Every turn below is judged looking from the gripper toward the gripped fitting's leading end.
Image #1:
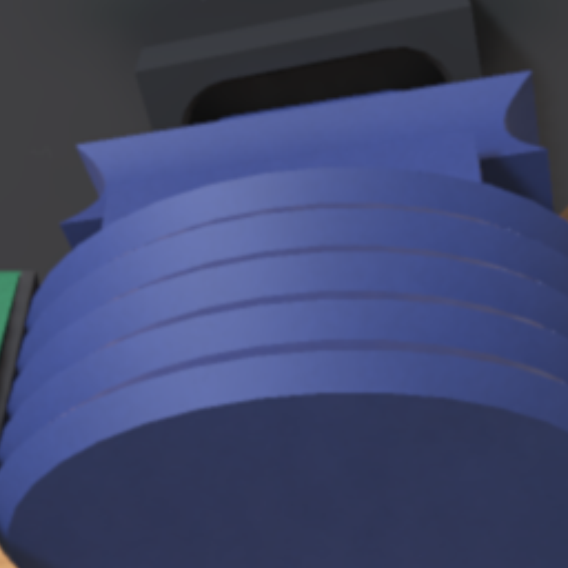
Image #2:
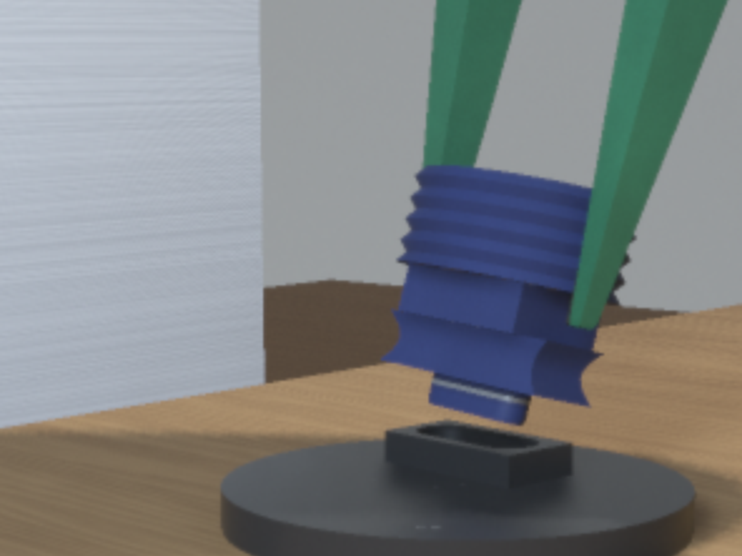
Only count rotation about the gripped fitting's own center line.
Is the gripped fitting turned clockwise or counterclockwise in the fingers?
counterclockwise

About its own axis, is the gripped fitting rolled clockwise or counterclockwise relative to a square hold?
counterclockwise
